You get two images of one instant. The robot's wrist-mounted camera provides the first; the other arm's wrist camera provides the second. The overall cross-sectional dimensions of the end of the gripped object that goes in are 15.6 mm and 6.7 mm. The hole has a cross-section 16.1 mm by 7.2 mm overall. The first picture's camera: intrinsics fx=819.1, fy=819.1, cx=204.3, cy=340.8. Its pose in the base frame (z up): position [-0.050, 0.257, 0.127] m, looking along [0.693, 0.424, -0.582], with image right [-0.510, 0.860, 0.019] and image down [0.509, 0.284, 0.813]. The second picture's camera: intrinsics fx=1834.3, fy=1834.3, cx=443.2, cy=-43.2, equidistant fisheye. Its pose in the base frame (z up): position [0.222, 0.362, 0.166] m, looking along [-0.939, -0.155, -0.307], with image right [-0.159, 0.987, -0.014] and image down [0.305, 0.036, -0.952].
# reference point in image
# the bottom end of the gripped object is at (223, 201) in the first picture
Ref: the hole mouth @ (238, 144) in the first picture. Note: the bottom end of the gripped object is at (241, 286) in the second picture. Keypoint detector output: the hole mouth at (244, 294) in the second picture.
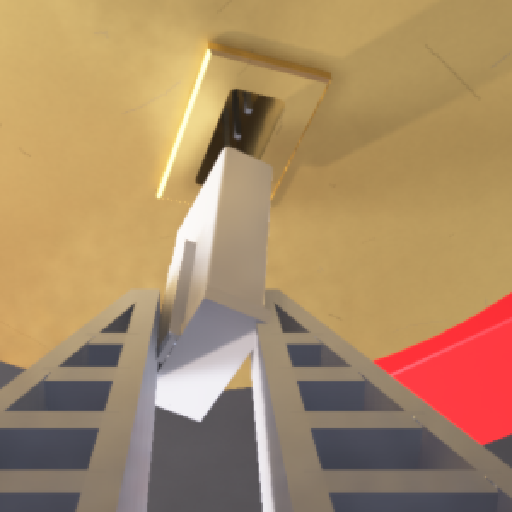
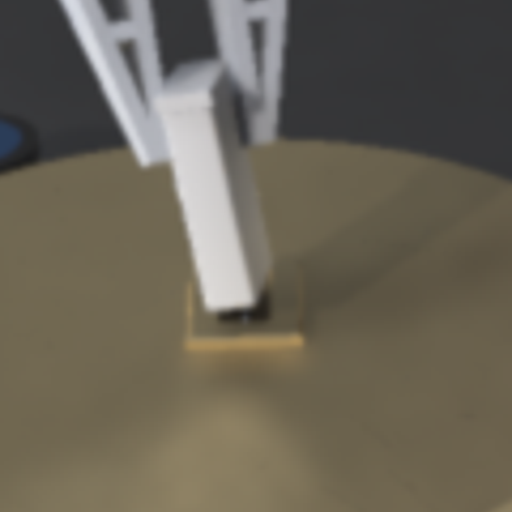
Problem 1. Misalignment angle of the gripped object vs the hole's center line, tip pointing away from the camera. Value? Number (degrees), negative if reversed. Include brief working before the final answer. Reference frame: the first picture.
Tip at (223, 201)
20 mm back along its center line: (210, 303)
If it were straight, that would be at (229, 324)
The difference has a component of 19.0 px closer to the camera
At about 5.34 px/mm, that's 19.0 / 5.34 = 3.6 mm
Its back end leans asin(3.6 / 20) = 10° that way, so its tip points farther from the camera
Answer: +10

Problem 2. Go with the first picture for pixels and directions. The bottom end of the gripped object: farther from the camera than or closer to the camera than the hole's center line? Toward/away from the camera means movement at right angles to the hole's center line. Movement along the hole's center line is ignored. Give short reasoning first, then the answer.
The first picture: tip at (223, 201), hole at (238, 144)
The second picture: tip at (241, 286), hole at (244, 294)
Let g be the gap along the axis, d the offset away from the first picture's camera, and s the offset to the right in the first picture
s ≈ -2.3 mm
In the first picture it looks 7.0 mm out along the axis: 0.66 g + 0.75 d + 0.01 s = 7.0
In the second picture it looks 1.0 mm out along the axis: 0.88 g - 0.45 d + 0.15 s = 1.0
Solving: g = 4.4 mm, d = 5.5 mm
Answer: farther

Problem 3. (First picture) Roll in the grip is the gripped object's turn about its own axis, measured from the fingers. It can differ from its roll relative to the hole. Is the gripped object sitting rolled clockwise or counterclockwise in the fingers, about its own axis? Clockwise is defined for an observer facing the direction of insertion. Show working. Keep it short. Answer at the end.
Across its tip, its midline runs from (200, 191) to (246, 211)
Square in the fingers, that would run from (197, 199) to (249, 202)
So it's rolled about 24° clockwise
Answer: clockwise

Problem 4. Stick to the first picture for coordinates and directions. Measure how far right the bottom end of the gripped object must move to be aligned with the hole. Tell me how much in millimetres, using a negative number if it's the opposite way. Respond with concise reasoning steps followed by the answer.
Tip at (223, 201), hole at (238, 144)
Gap along the axis ≈ 4.4 mm
Pushed straight in, it lands at (222, 177)
Its miss has a component of 17.3 px left
Scale that way ≈ 7.69 px/mm
Offset = 17.3 / 7.69 = 2.2 mm
Answer: +2.2

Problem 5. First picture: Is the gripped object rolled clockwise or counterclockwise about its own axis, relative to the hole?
clockwise

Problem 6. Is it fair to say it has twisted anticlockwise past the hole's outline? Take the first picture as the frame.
No
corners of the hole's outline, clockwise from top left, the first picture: (231, 87), (287, 101), (244, 194), (193, 183)
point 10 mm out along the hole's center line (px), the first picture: (241, 200)
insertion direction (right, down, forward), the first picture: [-0.02, -0.81, 0.58]
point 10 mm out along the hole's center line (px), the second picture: (240, 229)
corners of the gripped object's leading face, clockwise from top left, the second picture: (226, 269), (273, 262), (256, 305), (206, 312)
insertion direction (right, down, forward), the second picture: [0.01, 0.95, 0.31]
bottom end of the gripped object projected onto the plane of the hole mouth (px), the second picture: (243, 315)
